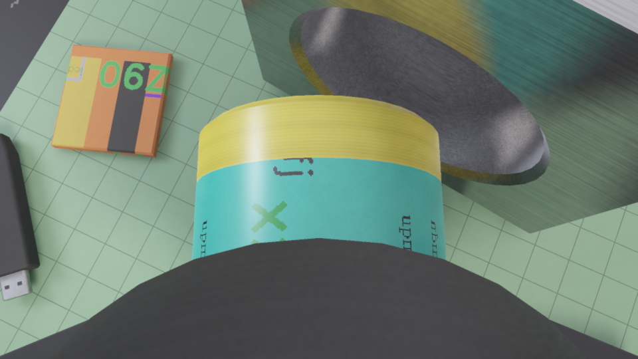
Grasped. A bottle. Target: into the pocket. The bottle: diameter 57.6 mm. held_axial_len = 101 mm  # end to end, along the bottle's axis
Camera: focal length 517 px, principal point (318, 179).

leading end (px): (318, 138)
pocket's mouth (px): (408, 108)
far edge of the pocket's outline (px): (381, 139)
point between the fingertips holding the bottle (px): (318, 292)
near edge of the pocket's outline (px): (453, 55)
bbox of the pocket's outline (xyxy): [296, 15, 539, 181]
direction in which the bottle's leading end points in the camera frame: [0.00, -0.97, 0.24]
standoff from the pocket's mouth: 14 mm
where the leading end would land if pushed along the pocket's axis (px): (348, 92)

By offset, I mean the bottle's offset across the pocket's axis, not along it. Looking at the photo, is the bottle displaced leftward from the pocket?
Yes

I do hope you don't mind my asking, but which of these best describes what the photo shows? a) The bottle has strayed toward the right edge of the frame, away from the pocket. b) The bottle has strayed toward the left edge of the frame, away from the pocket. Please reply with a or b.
b

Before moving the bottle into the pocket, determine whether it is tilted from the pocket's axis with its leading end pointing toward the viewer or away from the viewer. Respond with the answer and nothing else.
away

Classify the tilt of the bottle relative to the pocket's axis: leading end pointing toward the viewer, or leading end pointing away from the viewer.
away

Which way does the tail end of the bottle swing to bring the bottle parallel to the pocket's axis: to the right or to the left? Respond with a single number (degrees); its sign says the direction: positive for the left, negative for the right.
31

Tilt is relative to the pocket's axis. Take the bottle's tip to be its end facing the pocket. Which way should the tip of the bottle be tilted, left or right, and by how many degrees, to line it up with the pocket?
Right, 31 degrees

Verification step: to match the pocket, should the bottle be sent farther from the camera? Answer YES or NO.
NO

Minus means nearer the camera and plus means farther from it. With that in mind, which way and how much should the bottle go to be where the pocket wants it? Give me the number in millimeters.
-12 mm
